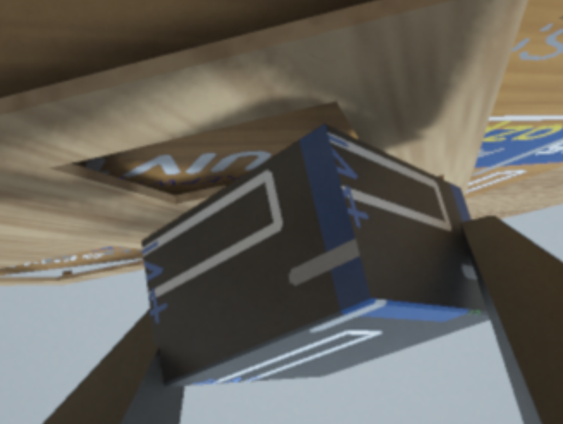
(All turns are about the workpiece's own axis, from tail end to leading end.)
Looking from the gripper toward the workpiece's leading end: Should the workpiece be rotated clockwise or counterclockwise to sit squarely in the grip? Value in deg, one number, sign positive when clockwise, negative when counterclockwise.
25
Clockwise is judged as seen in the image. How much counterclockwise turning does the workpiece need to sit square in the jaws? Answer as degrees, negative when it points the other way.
-25
